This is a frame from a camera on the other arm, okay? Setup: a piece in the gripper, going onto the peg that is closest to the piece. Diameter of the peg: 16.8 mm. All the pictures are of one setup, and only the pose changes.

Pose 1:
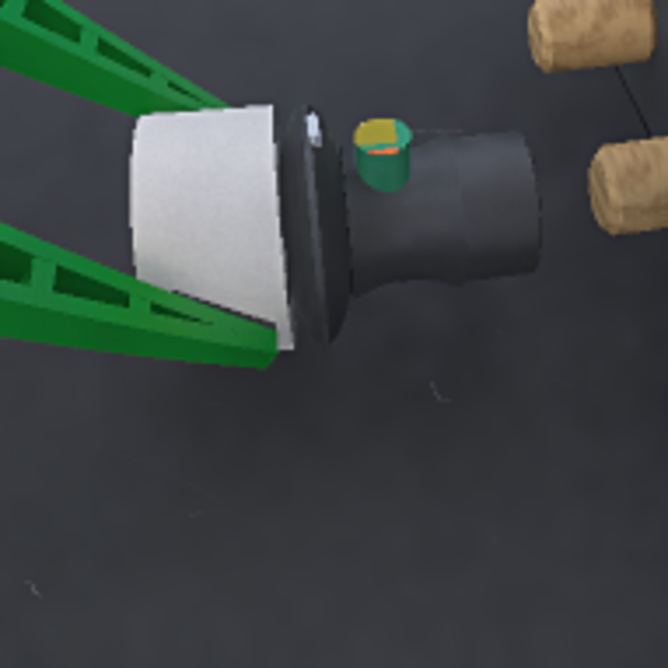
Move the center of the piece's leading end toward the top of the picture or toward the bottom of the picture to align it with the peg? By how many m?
0.0000 m
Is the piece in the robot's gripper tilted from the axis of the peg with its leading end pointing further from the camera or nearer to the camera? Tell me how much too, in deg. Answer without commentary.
0 deg
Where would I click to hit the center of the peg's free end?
(598, 192)
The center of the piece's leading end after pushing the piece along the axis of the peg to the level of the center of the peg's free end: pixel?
(598, 192)

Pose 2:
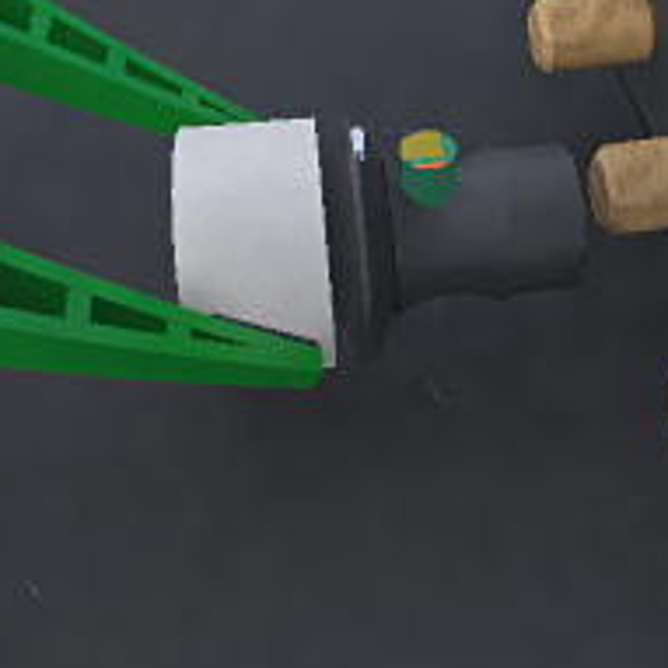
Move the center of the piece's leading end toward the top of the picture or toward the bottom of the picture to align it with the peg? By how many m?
up, 0.0033 m
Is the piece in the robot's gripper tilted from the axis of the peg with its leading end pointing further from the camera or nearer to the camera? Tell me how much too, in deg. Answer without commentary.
0 deg
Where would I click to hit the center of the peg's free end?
(598, 192)
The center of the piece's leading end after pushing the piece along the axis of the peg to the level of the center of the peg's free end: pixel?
(605, 209)

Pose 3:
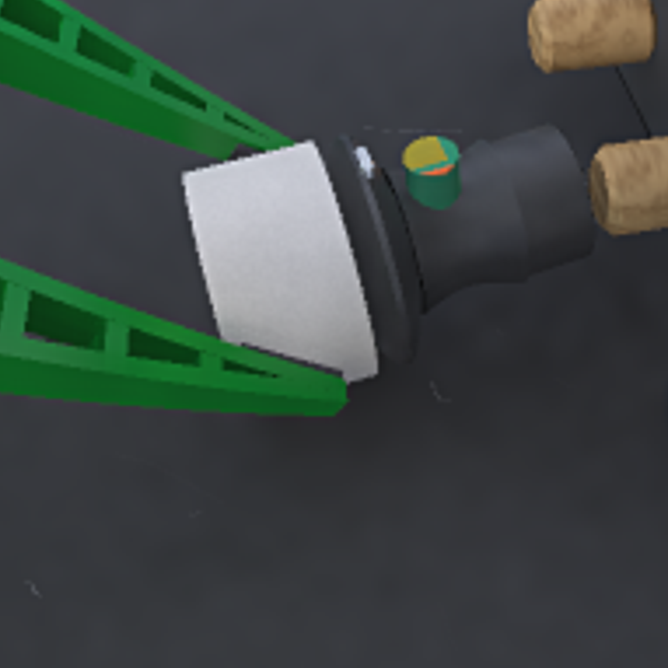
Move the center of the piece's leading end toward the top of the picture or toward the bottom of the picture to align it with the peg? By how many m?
down, 0.0011 m
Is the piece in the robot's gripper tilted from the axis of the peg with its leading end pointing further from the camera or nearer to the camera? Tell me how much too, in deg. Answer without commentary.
further, 4 deg
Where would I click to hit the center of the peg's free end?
(598, 192)
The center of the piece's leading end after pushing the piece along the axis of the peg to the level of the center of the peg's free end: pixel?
(591, 187)

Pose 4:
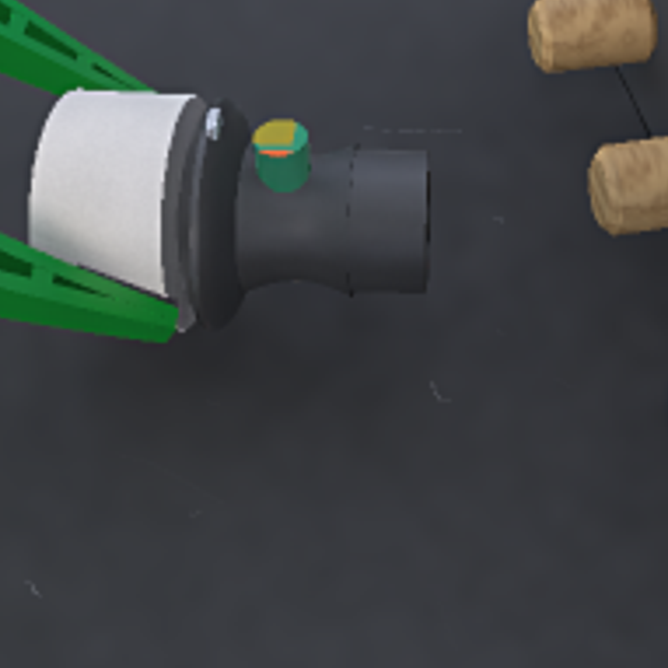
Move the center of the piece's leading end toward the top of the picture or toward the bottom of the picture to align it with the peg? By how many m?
up, 0.0015 m
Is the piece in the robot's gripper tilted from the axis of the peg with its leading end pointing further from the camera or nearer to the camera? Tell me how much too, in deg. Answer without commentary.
nearer, 7 deg
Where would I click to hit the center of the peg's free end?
(598, 192)
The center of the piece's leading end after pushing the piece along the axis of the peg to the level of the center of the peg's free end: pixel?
(597, 200)
